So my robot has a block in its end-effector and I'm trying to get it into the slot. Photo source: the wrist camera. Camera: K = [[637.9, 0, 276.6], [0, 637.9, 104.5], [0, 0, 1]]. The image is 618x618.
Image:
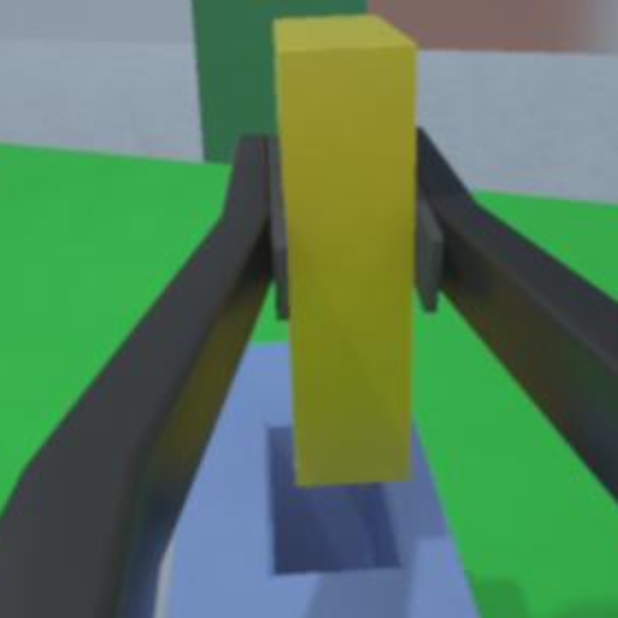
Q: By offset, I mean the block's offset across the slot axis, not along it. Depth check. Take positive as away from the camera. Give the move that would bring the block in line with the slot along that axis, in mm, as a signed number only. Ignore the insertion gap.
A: -5.5
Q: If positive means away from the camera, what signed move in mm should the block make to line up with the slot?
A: -5.5 mm
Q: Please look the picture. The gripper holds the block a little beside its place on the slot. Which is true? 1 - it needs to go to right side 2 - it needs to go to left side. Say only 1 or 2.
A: 2
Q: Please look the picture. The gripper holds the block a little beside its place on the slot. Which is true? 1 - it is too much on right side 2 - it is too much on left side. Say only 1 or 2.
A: 1
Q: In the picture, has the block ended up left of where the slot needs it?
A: No
